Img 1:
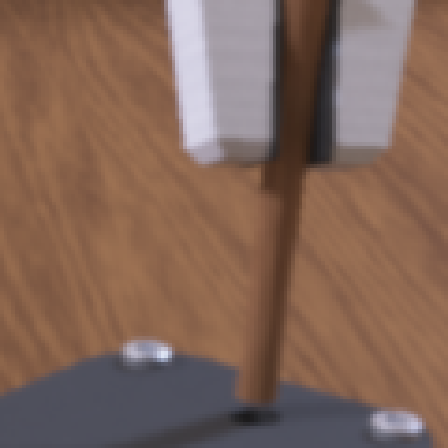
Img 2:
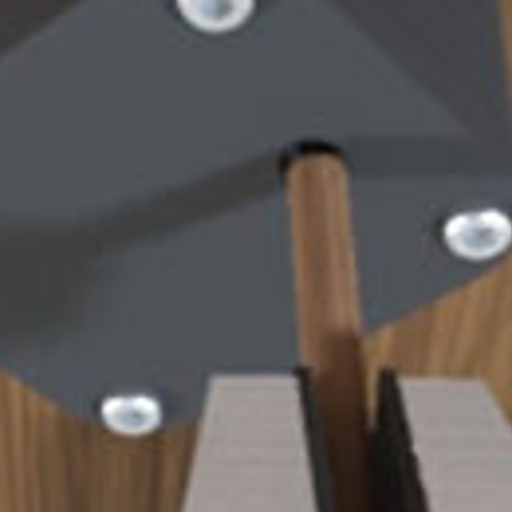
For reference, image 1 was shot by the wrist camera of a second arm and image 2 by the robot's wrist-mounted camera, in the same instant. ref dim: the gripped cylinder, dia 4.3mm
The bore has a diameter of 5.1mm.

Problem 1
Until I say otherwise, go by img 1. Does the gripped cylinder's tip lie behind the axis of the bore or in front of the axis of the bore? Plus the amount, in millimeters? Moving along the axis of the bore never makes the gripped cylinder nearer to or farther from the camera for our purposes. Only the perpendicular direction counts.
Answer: Behind, 0.8 mm

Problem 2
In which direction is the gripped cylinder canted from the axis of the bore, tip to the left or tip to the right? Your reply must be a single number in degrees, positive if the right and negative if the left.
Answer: -2.8

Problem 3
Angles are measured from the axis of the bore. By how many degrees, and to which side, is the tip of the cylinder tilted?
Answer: 2.8° to the left

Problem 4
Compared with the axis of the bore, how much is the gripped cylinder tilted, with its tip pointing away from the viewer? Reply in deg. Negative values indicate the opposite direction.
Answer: -0.4

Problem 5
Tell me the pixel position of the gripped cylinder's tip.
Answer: [256, 396]

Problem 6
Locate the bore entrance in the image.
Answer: [254, 416]

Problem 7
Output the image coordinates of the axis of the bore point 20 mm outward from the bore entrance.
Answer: [267, 228]

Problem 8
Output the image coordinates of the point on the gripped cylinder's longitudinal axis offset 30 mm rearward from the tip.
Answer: [291, 108]

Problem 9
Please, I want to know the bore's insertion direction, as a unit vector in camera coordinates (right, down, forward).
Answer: [-0.06, 0.88, 0.47]

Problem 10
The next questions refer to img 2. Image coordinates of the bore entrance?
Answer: [312, 164]

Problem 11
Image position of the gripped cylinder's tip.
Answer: [316, 174]

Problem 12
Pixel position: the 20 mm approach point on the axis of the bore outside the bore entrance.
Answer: [315, 370]

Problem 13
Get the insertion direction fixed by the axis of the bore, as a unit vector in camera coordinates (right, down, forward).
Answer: [0.05, -0.69, 0.73]

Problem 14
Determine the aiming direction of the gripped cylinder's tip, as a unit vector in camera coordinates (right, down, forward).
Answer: [0.00, -0.69, 0.72]

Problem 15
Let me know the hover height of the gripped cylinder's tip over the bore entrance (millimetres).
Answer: 1.9 mm

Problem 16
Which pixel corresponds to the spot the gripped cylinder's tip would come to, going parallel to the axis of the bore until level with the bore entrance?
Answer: [316, 157]

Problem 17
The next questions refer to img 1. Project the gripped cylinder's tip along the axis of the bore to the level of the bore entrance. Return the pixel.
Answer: [255, 413]
